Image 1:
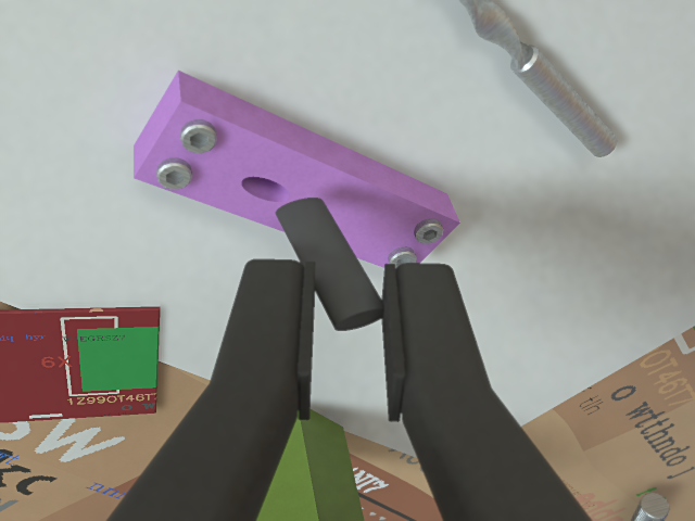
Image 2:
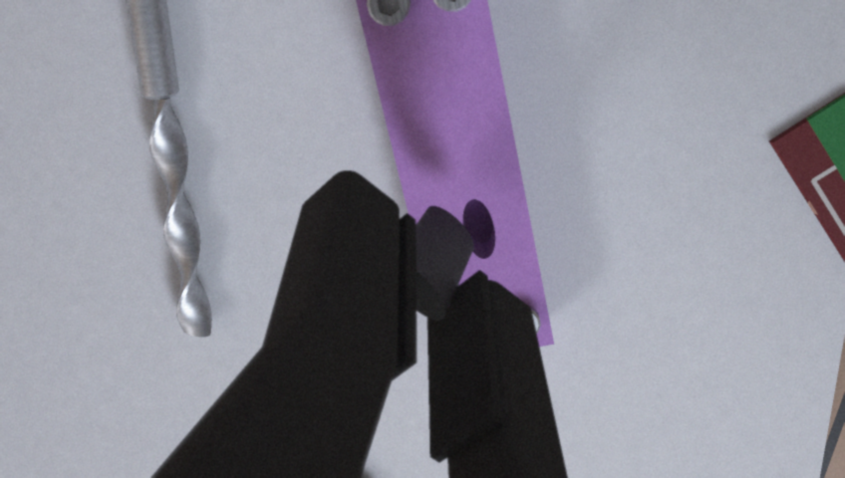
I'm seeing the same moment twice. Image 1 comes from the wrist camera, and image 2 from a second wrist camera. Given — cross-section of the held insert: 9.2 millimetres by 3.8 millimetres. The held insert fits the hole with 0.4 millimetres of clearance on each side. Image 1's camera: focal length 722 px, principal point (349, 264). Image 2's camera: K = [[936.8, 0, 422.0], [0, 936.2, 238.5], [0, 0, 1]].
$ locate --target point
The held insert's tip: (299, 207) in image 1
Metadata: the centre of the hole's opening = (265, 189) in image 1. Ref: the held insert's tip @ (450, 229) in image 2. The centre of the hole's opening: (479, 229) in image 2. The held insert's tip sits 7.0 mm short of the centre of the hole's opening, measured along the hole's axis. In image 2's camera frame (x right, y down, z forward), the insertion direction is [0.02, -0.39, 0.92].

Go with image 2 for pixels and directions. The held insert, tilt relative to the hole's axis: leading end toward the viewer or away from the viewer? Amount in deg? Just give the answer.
7 degrees away

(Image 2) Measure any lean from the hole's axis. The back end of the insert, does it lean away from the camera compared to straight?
No

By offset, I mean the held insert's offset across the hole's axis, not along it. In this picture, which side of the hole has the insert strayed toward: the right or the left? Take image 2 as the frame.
It has strayed toward the left.

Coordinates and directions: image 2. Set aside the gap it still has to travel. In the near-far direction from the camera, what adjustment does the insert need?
Move it farther from the camera.

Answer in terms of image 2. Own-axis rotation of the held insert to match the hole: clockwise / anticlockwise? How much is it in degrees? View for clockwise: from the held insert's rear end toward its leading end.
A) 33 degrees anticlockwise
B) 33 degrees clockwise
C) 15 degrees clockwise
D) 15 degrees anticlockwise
B
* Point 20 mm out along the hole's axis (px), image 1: (280, 267)
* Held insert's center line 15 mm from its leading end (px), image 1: (330, 263)
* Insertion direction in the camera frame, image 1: [-0.20, -0.72, 0.66]
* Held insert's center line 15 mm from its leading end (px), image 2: (433, 259)
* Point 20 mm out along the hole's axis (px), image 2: (484, 285)
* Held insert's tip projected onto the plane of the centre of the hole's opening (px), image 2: (449, 212)
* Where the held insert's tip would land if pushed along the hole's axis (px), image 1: (293, 182)

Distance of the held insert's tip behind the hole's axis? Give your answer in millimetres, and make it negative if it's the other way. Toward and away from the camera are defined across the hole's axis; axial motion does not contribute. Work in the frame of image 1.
-0.4
